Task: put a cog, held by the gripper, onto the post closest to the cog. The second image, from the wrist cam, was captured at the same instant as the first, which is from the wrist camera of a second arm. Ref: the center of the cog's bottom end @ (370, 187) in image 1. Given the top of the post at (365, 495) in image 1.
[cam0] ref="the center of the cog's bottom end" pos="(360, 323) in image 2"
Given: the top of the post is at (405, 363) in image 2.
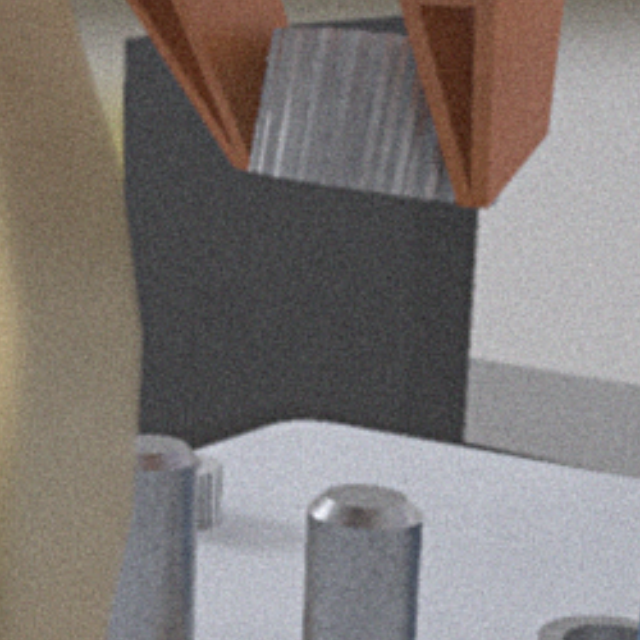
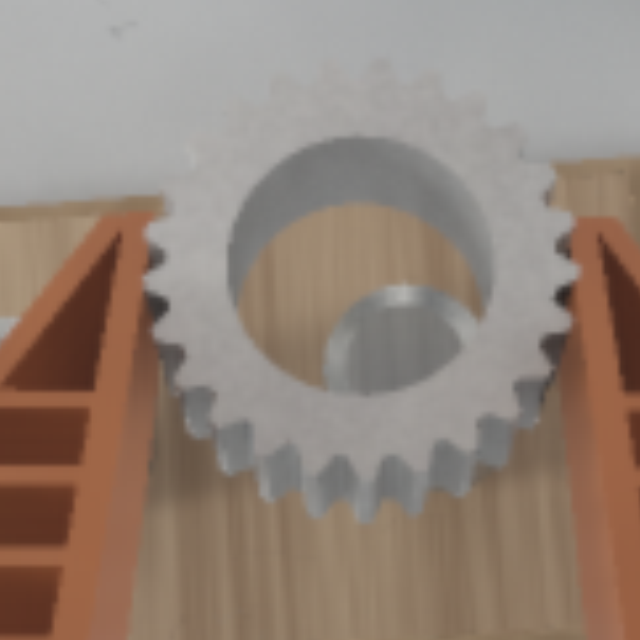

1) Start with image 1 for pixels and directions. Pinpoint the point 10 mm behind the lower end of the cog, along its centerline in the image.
(386, 100)

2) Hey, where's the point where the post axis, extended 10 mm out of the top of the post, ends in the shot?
(369, 416)

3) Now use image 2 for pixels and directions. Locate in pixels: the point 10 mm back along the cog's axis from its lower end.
(360, 287)

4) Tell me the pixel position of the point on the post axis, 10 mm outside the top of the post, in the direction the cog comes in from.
(394, 347)

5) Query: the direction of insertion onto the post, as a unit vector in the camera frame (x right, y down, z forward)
[0.10, 0.17, 0.98]

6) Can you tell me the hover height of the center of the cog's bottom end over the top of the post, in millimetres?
38

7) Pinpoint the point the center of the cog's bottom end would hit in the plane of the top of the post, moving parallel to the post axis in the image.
(405, 389)

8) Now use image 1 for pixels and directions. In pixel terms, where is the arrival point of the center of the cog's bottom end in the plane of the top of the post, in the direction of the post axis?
(355, 499)

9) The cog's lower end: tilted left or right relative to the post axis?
Left

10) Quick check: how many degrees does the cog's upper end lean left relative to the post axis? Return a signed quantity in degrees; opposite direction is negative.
-8

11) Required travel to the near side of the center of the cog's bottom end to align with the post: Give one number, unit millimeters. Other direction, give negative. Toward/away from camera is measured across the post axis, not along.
-2

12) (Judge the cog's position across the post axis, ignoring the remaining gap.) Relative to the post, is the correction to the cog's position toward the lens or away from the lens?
Away from the lens
